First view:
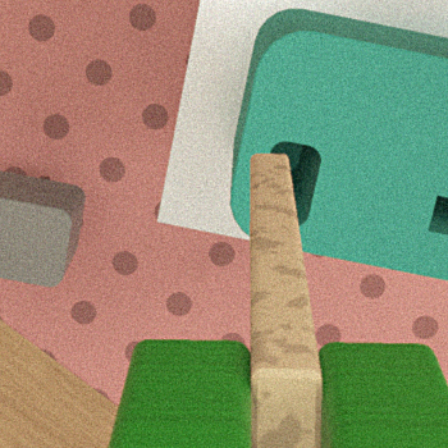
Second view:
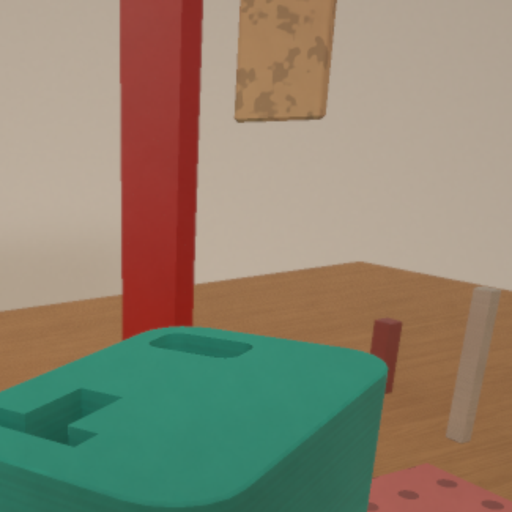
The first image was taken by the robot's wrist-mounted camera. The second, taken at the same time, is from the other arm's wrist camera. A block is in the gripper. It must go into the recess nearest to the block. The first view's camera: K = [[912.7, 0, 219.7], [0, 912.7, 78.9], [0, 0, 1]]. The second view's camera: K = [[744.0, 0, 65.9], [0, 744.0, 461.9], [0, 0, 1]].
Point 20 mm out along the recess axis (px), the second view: [203, 249]
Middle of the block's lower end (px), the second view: [279, 120]

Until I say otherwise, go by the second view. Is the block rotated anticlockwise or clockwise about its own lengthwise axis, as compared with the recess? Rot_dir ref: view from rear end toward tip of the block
Anticlockwise

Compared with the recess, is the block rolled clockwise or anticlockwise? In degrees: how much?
Anticlockwise, 11°

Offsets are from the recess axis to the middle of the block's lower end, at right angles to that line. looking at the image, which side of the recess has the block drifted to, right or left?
right
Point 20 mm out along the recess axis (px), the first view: [293, 211]

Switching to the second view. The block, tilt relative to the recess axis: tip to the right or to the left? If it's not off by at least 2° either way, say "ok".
ok
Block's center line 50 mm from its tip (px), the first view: [276, 300]
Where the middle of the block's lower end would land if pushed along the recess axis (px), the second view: [262, 342]

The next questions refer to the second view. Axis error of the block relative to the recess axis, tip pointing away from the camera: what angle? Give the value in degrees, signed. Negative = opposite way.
0
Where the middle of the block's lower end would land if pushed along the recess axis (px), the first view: [265, 137]
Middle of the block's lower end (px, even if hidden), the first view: [269, 192]
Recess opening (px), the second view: [200, 344]
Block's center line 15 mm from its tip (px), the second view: [285, 30]
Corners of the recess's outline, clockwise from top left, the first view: [273, 138], [324, 148], [305, 230], [255, 219]
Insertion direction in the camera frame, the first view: [0.03, -0.19, 0.98]
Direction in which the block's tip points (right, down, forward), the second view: [0.04, 0.91, 0.42]
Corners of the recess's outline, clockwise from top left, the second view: [142, 344], [172, 331], [259, 344], [231, 360]
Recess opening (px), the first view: [289, 184]
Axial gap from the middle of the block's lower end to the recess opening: 43 mm

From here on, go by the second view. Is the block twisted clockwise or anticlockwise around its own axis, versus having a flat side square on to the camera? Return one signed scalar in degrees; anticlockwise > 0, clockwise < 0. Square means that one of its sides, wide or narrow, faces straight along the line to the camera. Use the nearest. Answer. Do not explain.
-13
